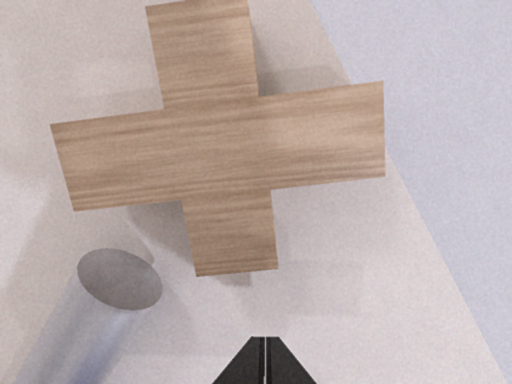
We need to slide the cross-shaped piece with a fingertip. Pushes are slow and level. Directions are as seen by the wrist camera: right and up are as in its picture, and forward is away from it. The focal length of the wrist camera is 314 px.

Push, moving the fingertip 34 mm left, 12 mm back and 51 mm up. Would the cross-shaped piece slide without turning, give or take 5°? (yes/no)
no

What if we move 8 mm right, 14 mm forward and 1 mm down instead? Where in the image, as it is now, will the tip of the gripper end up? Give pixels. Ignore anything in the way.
(283, 328)

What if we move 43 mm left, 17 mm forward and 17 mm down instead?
(161, 363)

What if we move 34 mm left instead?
(171, 341)
